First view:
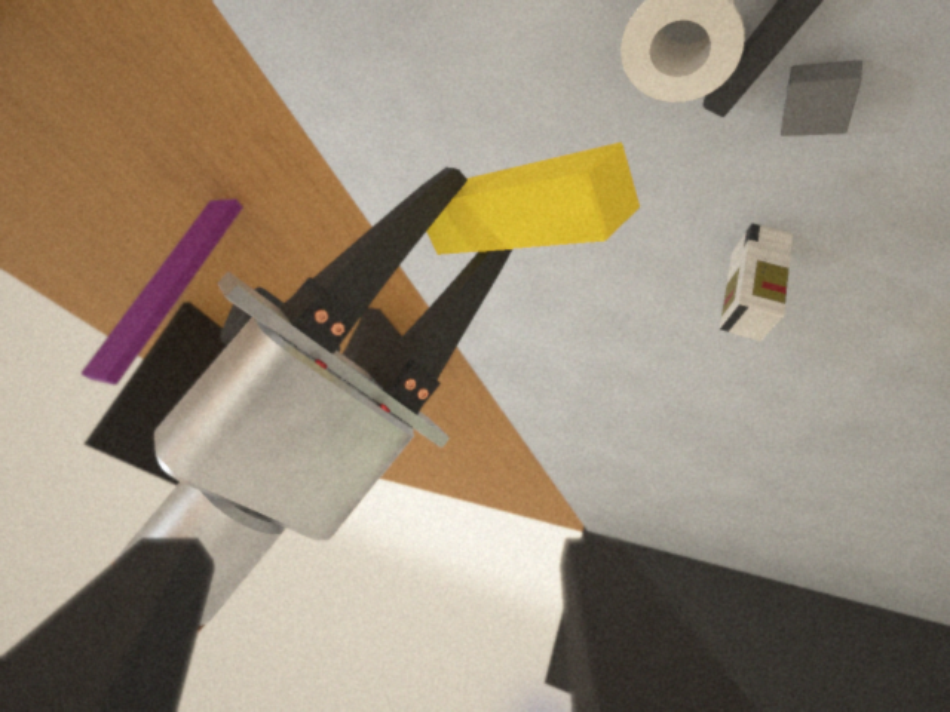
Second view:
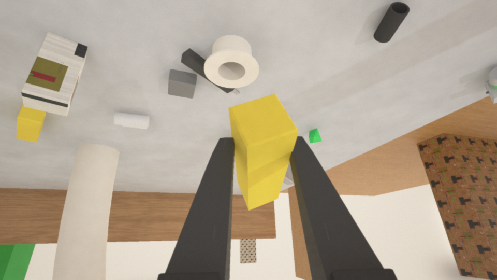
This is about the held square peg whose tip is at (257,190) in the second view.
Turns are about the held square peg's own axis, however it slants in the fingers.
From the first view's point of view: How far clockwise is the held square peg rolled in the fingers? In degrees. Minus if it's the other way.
+21
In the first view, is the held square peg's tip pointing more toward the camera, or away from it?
toward
